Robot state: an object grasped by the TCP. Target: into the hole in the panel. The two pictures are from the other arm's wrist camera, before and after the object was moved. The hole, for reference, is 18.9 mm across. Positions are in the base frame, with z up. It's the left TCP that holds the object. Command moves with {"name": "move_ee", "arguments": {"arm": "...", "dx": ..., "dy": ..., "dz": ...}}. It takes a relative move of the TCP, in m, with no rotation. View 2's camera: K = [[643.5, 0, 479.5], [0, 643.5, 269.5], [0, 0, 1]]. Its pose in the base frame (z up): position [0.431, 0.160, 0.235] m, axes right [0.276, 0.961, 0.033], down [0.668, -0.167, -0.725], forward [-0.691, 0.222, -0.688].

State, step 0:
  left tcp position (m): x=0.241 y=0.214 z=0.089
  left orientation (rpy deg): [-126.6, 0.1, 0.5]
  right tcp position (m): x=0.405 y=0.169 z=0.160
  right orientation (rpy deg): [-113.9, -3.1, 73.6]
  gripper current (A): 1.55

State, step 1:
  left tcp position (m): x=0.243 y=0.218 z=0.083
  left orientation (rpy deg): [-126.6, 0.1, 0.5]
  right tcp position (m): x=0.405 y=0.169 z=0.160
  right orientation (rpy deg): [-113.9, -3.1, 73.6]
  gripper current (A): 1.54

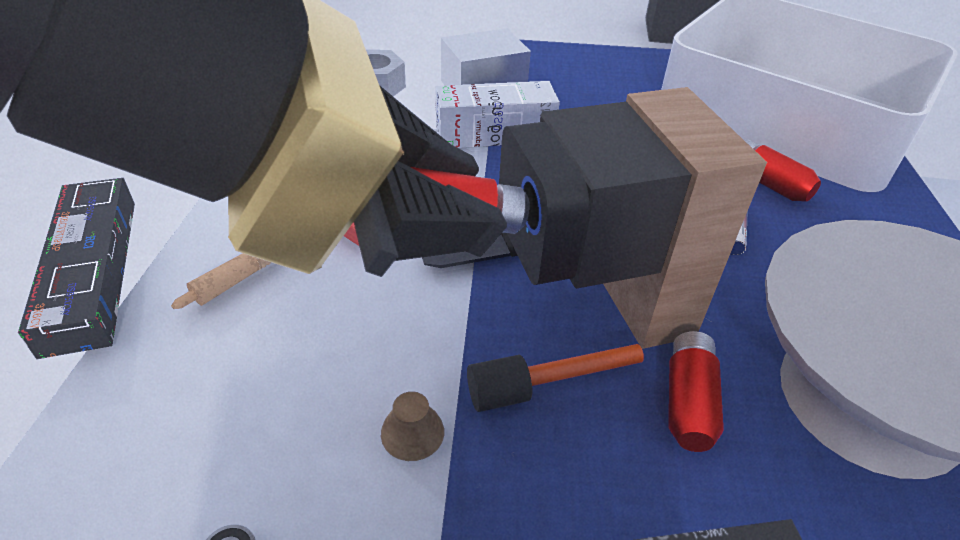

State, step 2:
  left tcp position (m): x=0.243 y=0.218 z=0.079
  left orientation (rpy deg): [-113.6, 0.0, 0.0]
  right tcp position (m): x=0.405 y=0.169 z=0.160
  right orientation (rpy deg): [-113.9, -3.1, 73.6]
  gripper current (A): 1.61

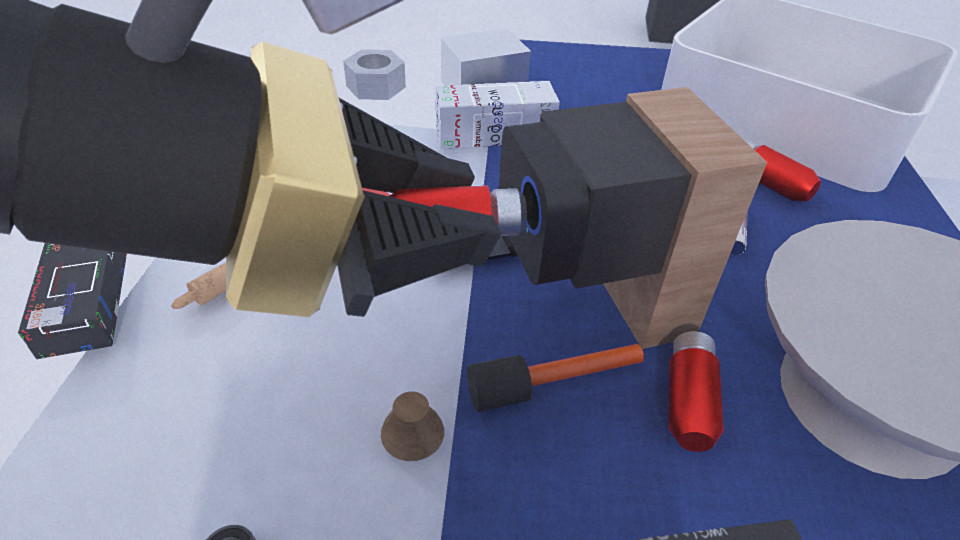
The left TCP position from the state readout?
x=0.243 y=0.218 z=0.079
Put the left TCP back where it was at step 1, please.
{"name": "move_ee", "arguments": {"arm": "left", "dx": 0.000, "dy": 0.000, "dz": 0.004}}
